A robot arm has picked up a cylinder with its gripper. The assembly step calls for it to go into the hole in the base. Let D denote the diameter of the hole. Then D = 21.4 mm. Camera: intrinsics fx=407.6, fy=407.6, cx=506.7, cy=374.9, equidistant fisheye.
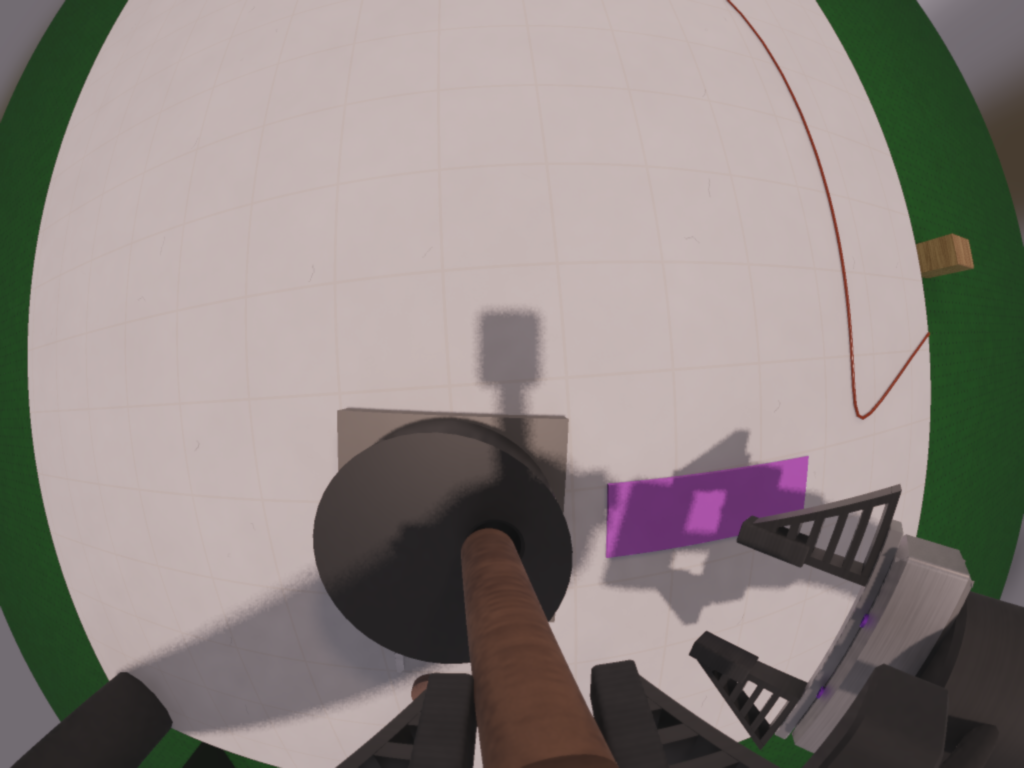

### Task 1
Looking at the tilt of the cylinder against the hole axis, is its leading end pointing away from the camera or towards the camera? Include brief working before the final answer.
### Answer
Leading end at (488, 553)
50 mm back along its center line: (505, 621)
If it were straight, that would be at (485, 628)
The difference has a component of 7.3 px towards the camera
At about 2.86 px/mm, that's 7.3 / 2.86 = 2.6 mm
Its back end leans asin(2.6 / 50) = 3° that way, so its leading end points away from the camera
=> away
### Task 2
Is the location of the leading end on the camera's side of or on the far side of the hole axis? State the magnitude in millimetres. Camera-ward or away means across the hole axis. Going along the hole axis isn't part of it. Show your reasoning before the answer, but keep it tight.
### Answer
Leading end at (488, 553), hole at (494, 547)
Gap along the axis ≈ 7.3 mm
Pushed straight in, it lands at (488, 545)
Its miss has a component of 1.3 px towards the camera
Scale that way ≈ 2.23 px/mm
Offset = 1.3 / 2.23 = 0.6 mm
=> 0.6 mm to the camera's side
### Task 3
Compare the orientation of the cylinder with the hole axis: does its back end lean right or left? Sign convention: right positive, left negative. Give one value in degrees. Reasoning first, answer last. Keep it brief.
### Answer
Leading end at (488, 553)
50 mm back along its center line: (505, 621)
If it were straight, that would be at (485, 628)
The difference has a component of 19.8 px right
At about 3.74 px/mm, that's 19.8 / 3.74 = 5.3 mm
Its back end leans asin(5.3 / 50) = 6° that way, so its leading end points left
=> 6
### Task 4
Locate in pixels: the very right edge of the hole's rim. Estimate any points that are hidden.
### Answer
(521, 547)
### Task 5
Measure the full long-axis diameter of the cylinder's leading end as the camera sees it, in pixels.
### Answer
54
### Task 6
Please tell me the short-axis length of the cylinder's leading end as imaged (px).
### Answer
48
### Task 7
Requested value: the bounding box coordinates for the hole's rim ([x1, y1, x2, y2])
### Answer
[467, 523, 521, 570]
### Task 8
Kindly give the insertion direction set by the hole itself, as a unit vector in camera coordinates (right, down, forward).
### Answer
[-0.03, -0.01, 1.00]
